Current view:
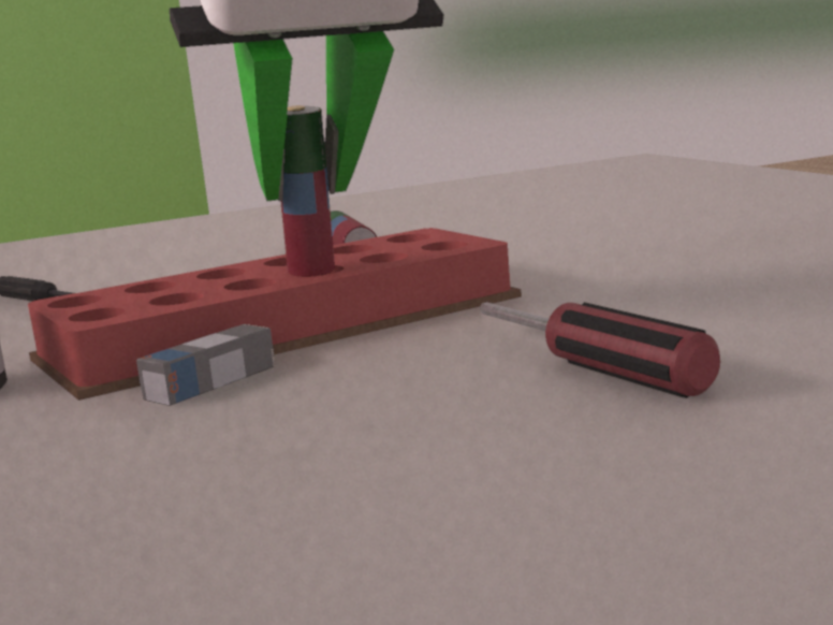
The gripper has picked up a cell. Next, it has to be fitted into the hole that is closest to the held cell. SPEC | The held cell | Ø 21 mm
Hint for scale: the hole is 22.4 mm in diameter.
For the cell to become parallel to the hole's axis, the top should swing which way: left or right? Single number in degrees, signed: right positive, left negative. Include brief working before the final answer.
Tip at [311, 270]
50 mm back along its center line: [300, 157]
If it were straight, that would be at [298, 155]
The difference has a component of 2.7 px right
At about 2.36 px/mm, that's 2.7 / 2.36 = 1.1 mm
Its top leans asin(1.1 / 50) = 1° that way, so its tip points left
Answer: -1
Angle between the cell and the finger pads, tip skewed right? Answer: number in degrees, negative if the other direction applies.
0
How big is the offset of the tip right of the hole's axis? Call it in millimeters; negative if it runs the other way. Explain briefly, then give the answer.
Tip at [311, 270], hole at [319, 270]
Gap along the axis ≈ 1.2 mm
Pushed straight in, it lands at [311, 272]
Its miss has a component of 7.5 px left
Scale that way ≈ 2.27 px/mm
Offset = 7.5 / 2.27 = 3.3 mm
Answer: -3.3
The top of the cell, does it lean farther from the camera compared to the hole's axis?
no
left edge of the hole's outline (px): [293, 273]
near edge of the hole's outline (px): [319, 275]
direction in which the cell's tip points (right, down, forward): [0.04, 0.92, 0.39]
